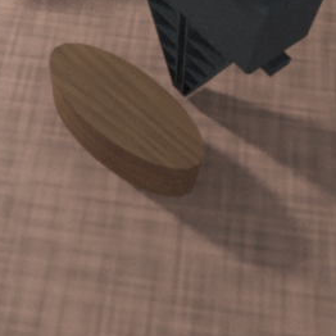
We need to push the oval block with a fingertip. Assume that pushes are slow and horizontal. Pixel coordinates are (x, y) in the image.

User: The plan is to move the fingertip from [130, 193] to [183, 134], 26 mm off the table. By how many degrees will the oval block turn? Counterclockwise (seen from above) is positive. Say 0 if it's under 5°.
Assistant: 36
